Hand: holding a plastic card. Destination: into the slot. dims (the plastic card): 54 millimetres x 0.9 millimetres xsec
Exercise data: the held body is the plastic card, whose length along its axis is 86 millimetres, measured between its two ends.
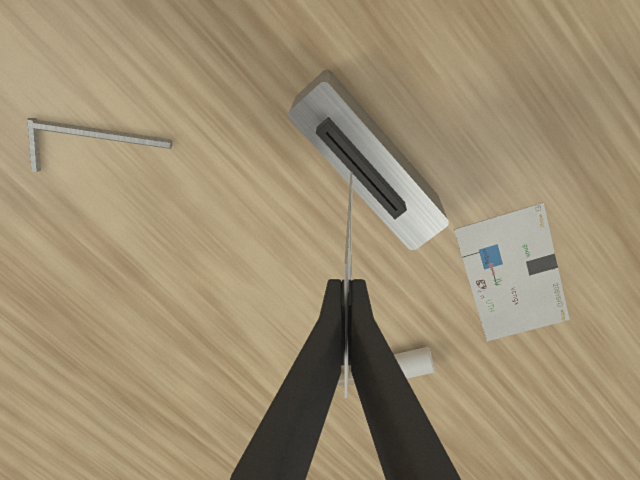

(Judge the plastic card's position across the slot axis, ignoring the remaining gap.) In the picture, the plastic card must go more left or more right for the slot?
More right
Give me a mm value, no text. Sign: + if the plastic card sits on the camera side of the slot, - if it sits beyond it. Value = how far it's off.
-15.7
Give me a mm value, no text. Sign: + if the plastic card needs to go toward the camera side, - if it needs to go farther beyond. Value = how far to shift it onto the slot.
15.7
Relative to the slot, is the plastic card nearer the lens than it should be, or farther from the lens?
Farther
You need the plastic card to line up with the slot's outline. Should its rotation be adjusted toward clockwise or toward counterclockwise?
It should be adjusted toward counterclockwise.
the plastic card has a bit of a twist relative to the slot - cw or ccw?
cw
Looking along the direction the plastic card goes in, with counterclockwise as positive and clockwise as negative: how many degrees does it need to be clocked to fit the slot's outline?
41°
